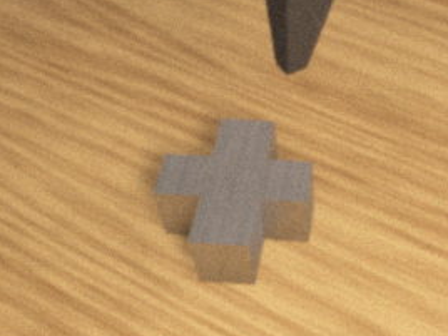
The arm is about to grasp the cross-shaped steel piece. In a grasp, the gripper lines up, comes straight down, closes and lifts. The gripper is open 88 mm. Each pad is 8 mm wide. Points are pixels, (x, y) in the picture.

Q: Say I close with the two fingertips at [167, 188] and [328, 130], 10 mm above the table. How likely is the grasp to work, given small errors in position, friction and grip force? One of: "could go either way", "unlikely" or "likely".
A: unlikely
